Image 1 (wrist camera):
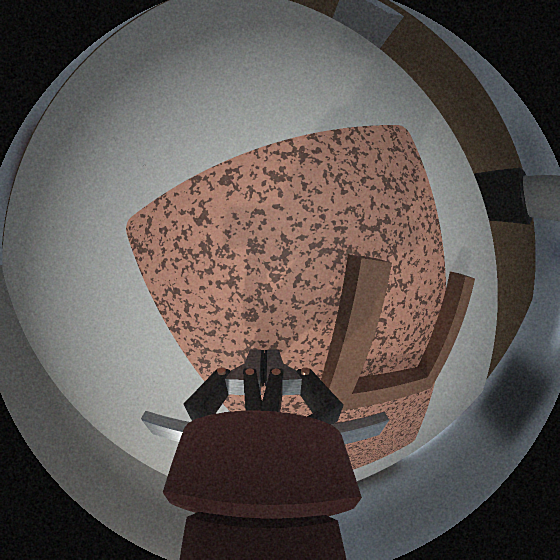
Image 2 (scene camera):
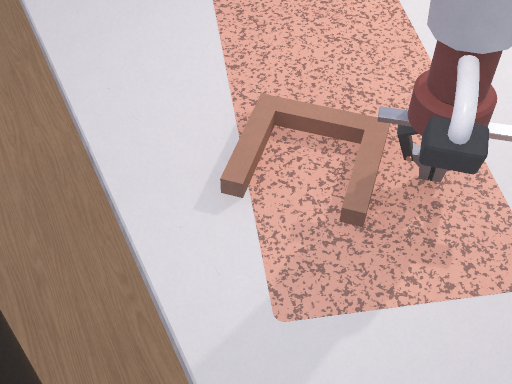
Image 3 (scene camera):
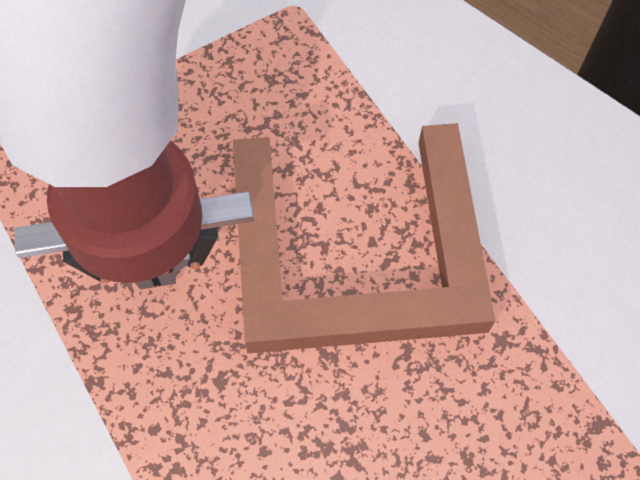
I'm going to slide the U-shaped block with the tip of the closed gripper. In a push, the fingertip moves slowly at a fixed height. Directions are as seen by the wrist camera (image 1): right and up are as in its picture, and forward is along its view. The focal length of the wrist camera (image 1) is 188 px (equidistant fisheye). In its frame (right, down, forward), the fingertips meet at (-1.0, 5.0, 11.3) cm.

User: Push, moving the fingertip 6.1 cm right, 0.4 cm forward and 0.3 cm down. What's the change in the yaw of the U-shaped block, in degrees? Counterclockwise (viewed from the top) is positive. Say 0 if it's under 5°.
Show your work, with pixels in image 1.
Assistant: The push goes from (264, 357) to (353, 354).
In image 1, it goes mostly right.
The center of mass is at (401, 355). Projected to the push's height, it's at (398, 352).
The push's line passes through the center of mass.
Pushing right, through the center of mass, slides it with almost no turn.
Answer: 0

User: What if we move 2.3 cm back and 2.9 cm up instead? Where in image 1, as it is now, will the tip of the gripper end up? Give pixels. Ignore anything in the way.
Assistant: (259, 322)
